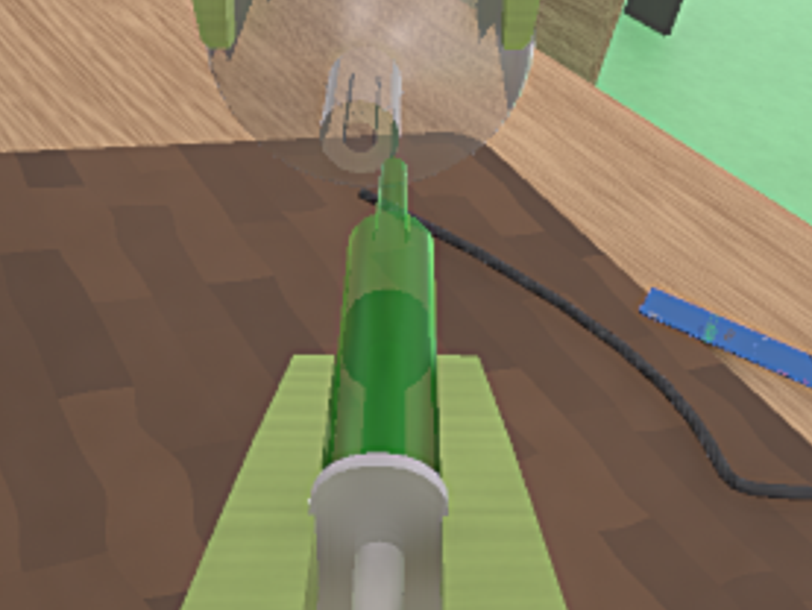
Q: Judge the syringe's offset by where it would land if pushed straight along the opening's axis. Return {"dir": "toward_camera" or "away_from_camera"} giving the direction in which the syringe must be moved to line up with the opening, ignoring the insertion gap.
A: {"dir": "toward_camera"}
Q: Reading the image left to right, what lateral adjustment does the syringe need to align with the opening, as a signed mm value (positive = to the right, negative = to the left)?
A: -5.1 mm
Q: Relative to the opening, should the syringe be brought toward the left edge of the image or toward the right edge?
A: It should be brought toward the left edge.
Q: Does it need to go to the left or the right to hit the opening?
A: left
